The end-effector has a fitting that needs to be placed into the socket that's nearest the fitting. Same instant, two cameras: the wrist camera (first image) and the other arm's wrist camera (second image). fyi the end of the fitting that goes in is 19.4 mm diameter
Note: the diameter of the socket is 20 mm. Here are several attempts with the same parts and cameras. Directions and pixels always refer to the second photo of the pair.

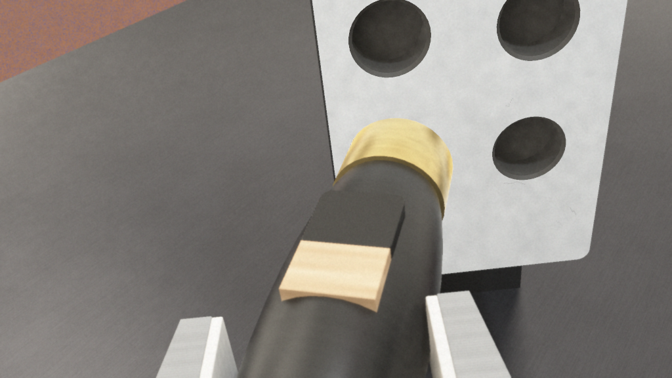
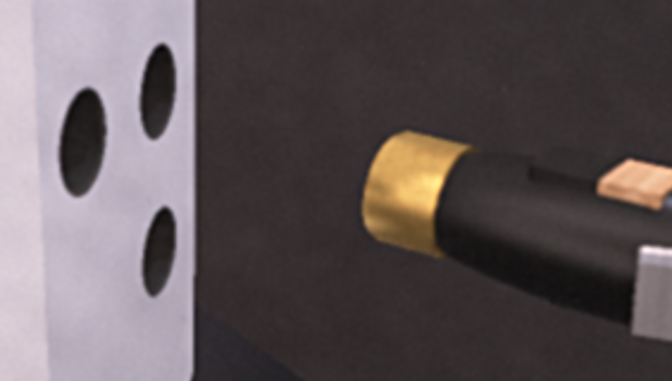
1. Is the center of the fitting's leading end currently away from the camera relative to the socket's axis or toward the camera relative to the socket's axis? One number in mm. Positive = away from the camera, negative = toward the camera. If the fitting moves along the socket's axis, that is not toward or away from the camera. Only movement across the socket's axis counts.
-4.6
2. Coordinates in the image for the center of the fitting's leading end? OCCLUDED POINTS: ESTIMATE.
(390, 185)
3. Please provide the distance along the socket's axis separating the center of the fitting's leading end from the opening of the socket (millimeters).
61.6 mm

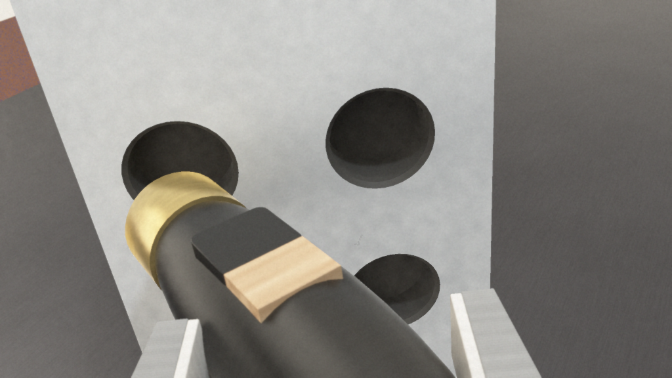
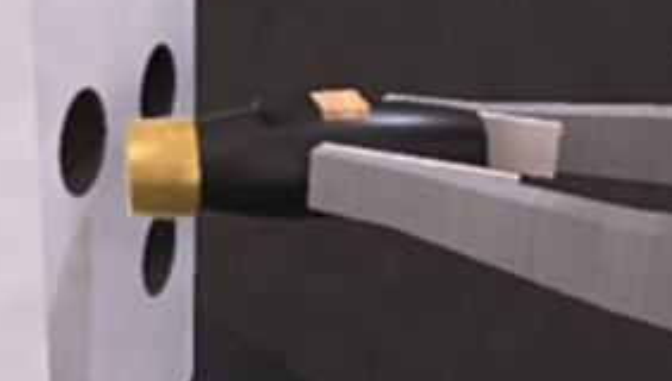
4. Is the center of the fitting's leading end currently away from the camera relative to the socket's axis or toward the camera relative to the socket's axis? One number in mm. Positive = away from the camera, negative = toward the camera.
+0.4
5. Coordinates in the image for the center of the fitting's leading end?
(127, 170)
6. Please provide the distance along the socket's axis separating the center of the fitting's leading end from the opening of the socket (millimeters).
9.8 mm

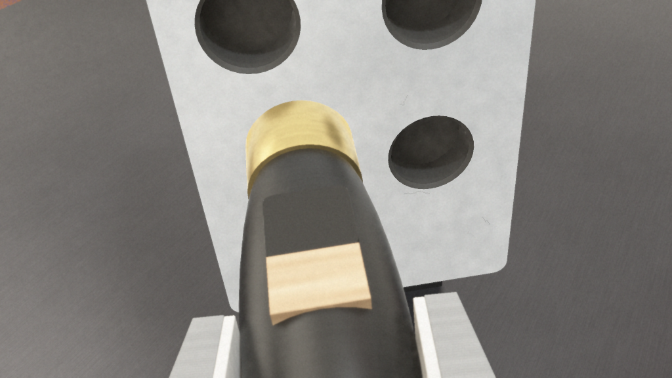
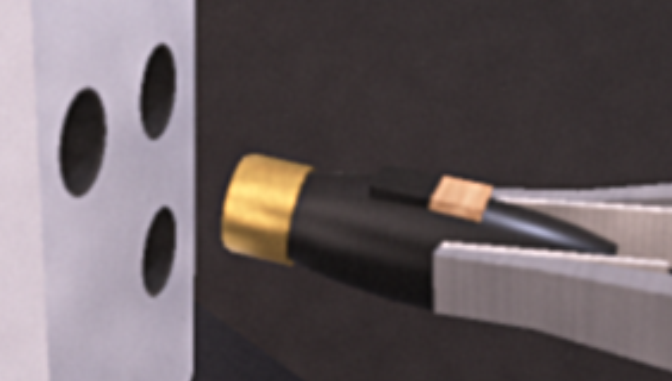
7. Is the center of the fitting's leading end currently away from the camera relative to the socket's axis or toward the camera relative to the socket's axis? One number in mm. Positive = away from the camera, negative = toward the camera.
+10.1
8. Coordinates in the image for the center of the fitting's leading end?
(239, 201)
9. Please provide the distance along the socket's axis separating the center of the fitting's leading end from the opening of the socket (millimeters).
30.2 mm
